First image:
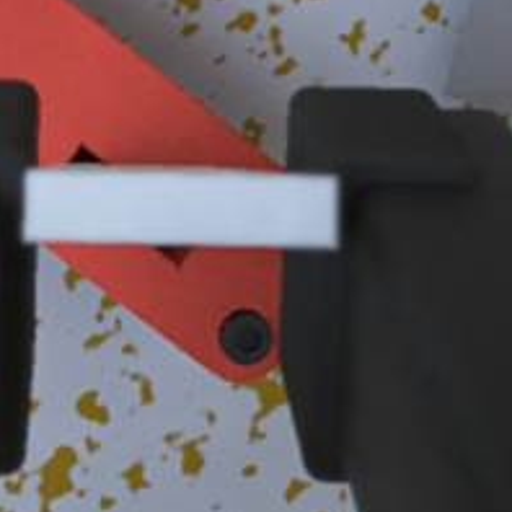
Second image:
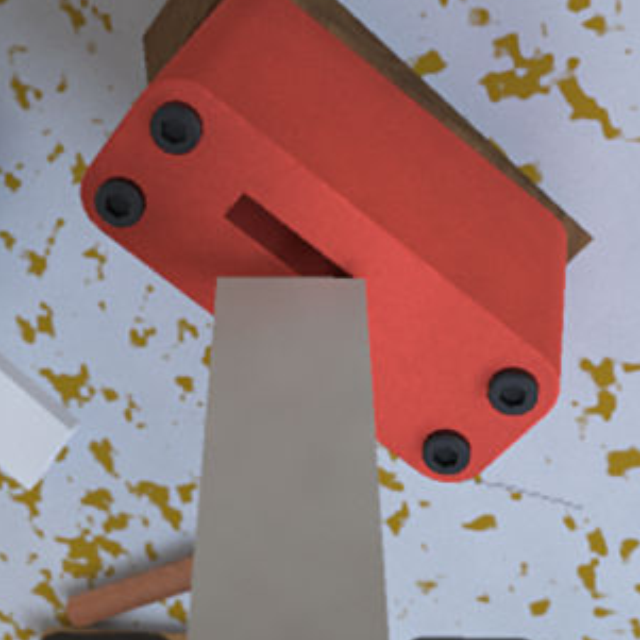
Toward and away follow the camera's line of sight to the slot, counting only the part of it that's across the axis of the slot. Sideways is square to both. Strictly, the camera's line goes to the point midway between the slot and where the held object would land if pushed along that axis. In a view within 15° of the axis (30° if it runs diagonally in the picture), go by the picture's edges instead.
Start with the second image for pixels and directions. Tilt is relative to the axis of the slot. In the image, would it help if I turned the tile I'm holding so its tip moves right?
Yes
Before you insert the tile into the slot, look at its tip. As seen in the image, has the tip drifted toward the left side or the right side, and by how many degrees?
The left side, 13 degrees
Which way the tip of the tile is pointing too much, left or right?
It points too much to the left.
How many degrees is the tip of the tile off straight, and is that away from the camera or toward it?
3°, toward the camera
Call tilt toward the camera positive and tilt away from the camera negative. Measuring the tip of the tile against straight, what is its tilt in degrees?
+3°
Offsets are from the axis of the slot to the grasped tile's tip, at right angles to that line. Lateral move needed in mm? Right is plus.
-1.8 mm
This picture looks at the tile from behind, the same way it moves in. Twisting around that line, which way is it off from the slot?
Counterclockwise.
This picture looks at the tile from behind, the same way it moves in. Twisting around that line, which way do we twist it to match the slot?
Clockwise.
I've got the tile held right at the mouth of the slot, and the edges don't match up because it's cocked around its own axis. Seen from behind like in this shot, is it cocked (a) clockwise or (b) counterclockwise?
b
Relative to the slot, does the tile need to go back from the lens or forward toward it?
Forward toward the lens, 2.7 mm.
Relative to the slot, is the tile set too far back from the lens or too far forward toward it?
Too far back from the lens, 2.7 mm.
